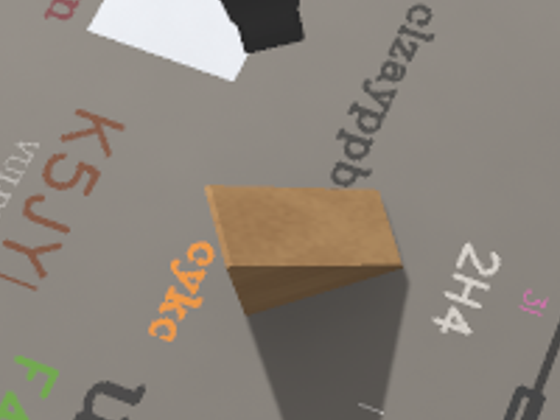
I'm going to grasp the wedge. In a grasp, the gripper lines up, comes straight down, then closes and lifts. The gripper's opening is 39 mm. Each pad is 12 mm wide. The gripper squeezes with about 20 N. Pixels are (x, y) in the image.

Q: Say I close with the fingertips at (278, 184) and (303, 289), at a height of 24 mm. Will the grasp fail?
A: No.
